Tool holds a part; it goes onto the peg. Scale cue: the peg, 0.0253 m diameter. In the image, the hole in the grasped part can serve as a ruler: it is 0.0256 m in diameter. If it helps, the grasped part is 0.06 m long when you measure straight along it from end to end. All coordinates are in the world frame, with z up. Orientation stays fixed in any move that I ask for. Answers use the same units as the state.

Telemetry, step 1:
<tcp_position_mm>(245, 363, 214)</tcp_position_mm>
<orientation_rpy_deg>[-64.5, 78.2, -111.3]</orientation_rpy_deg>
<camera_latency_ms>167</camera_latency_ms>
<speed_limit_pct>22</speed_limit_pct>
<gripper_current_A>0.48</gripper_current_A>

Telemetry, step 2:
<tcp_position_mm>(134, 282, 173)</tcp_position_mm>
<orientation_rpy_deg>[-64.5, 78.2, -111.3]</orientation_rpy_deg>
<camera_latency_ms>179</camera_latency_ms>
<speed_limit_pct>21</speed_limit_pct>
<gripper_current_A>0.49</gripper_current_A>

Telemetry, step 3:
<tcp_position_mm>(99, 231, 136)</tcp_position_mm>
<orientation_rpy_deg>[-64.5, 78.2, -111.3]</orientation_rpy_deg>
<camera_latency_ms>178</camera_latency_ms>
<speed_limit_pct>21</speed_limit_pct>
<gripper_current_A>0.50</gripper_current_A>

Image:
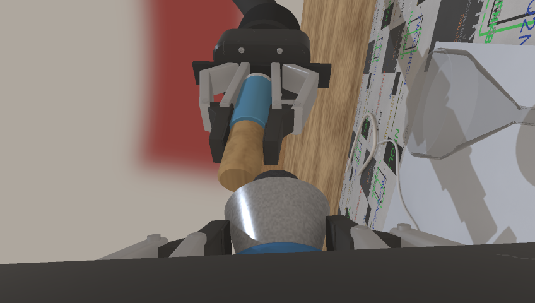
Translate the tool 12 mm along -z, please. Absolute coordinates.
(99, 231, 124)
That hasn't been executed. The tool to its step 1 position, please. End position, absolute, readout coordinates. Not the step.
(245, 363, 214)
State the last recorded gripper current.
0.50 A
